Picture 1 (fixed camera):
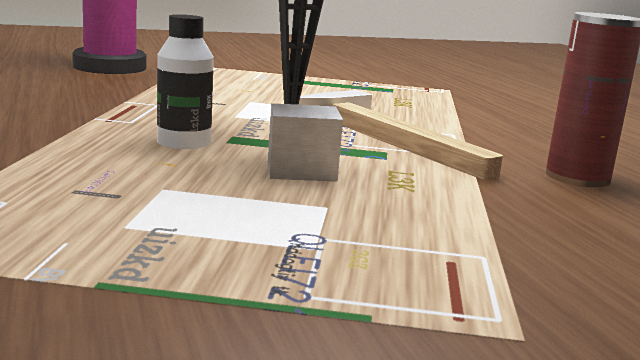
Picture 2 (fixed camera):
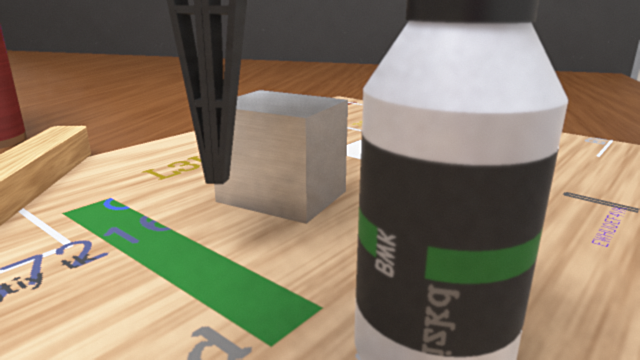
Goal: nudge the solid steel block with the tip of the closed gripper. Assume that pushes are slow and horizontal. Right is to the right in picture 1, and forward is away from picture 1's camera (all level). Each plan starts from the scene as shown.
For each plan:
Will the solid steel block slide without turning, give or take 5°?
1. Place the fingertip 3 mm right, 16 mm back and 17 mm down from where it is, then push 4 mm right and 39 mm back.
No
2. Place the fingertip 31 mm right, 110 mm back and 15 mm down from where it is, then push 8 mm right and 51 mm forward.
No
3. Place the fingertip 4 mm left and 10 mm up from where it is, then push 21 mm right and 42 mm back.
No
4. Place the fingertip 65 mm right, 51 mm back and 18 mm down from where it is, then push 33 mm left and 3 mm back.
Yes
